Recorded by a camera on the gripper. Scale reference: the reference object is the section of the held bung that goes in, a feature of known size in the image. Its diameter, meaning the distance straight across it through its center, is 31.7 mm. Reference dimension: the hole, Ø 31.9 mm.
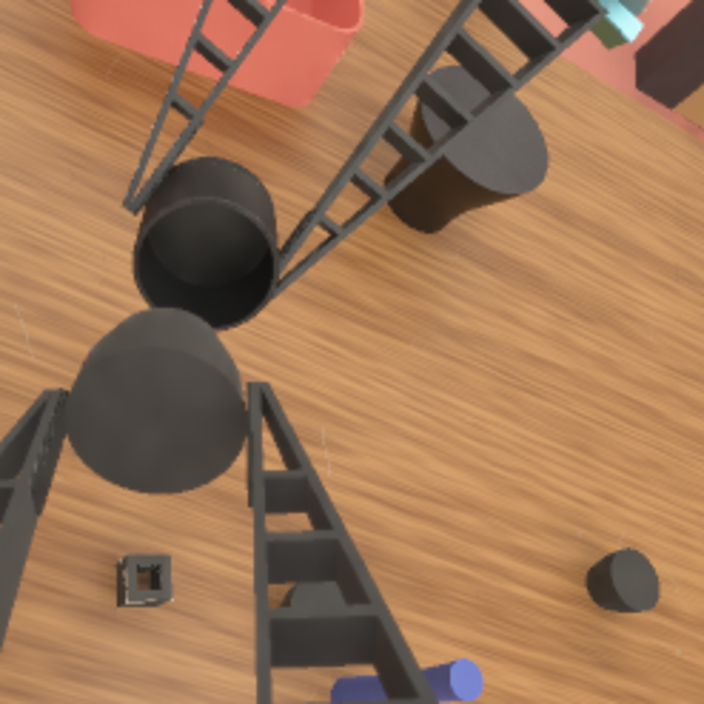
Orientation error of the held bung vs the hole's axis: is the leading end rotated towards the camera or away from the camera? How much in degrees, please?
0°
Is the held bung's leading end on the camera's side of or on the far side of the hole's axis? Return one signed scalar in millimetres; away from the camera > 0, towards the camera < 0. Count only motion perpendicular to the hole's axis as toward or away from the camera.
+7.3
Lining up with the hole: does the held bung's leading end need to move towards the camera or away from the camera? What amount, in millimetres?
towards, 7.3 mm
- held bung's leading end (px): [165, 359]
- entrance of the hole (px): [206, 268]
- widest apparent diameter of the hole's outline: 136 px
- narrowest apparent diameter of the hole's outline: 124 px
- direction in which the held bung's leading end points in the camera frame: [-0.03, -0.56, 0.83]
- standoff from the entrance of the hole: 30.6 mm
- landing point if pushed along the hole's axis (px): [175, 292]
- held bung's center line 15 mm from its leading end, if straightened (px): [159, 400]
